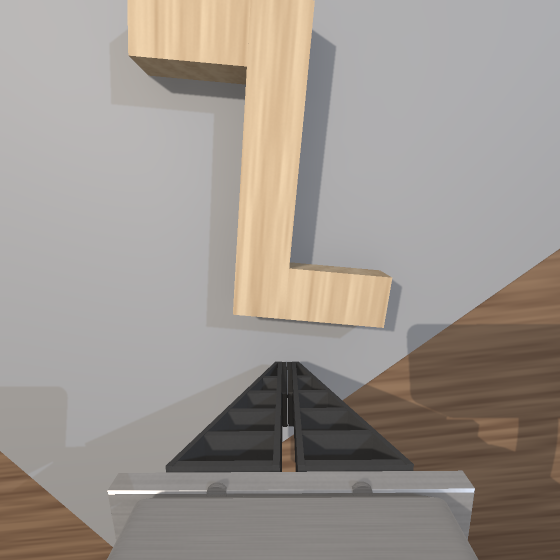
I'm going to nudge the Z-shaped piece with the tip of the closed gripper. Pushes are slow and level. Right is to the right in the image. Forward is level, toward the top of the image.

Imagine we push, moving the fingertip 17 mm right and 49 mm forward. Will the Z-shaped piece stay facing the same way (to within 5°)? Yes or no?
No

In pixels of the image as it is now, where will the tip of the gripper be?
(327, 272)

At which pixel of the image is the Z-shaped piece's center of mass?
(270, 176)

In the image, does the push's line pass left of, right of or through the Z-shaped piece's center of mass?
Right of it

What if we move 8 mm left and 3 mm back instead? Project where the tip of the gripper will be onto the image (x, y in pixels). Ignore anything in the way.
(269, 382)

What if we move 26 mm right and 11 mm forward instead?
(344, 353)
